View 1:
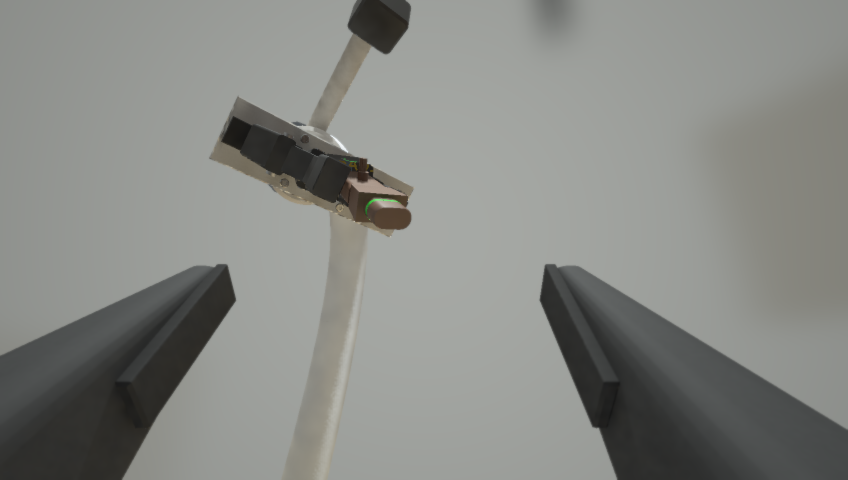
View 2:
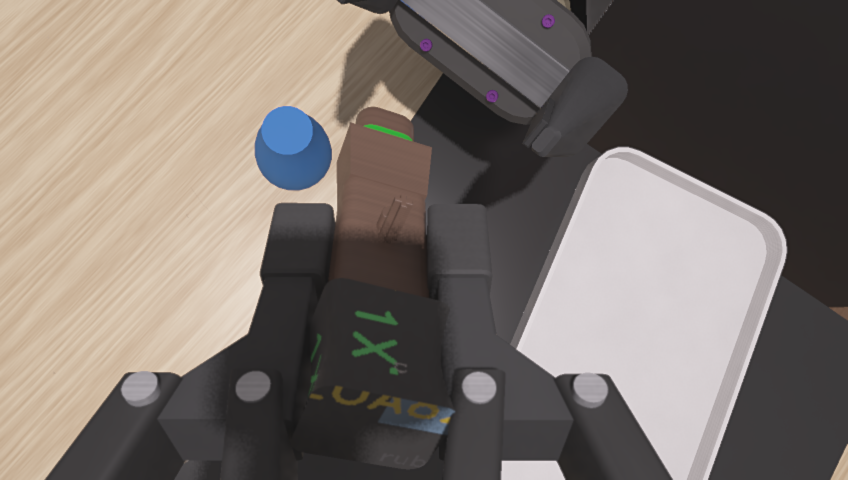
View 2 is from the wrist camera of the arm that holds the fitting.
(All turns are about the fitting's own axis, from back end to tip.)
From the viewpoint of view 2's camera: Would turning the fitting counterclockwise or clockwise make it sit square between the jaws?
counterclockwise

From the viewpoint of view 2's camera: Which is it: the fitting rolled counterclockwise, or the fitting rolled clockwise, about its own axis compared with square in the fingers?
clockwise

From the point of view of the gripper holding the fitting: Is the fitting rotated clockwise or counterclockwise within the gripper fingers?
clockwise

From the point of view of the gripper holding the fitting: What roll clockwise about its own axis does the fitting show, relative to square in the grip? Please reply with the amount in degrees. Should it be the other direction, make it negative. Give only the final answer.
20
